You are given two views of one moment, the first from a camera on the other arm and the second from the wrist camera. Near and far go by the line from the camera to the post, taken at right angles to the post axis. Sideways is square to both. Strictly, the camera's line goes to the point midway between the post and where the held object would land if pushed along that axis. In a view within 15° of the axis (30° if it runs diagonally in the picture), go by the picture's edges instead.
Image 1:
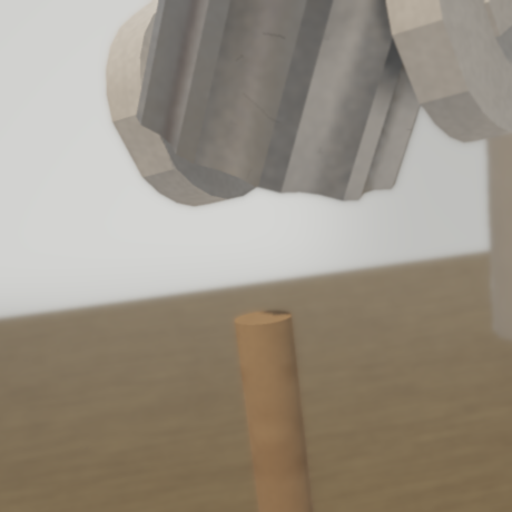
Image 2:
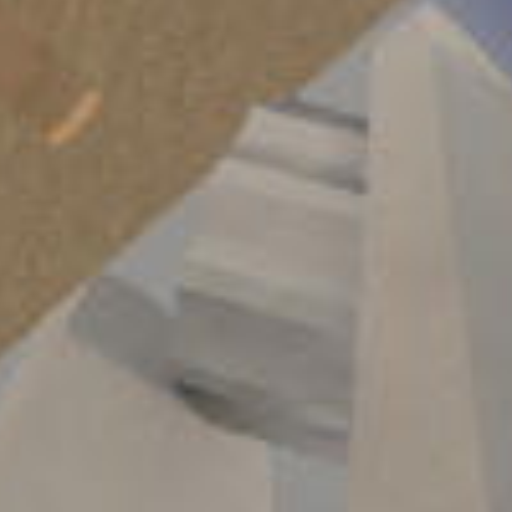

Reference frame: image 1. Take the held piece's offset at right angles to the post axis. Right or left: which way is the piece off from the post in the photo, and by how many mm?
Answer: Right, 2.6 mm
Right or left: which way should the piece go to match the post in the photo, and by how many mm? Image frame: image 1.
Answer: Left, 2.6 mm
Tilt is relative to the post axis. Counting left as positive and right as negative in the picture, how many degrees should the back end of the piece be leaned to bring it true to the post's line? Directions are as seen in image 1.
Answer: 20°
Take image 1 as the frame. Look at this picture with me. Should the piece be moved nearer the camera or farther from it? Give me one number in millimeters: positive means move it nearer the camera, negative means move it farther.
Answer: +1.8 mm
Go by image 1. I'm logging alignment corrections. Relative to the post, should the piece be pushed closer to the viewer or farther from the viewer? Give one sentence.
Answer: It should be pushed closer to the viewer.
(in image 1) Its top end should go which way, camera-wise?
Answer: Away from the camera.
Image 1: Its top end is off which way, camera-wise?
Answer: Toward the camera.
